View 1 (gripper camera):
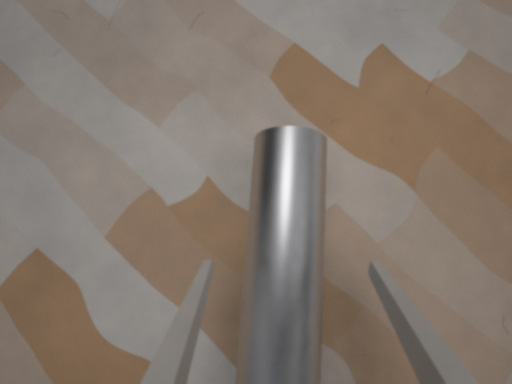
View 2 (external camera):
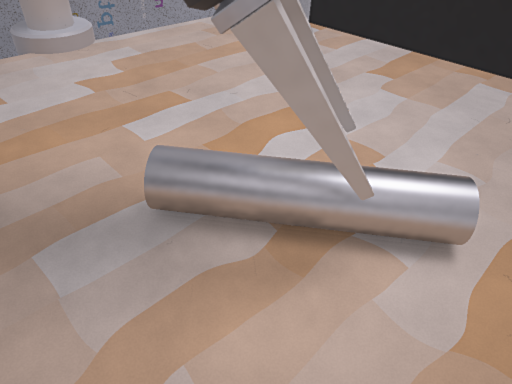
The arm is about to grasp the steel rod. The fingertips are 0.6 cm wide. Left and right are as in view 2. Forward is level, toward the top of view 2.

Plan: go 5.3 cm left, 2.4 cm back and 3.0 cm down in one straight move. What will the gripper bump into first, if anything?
The steel rod
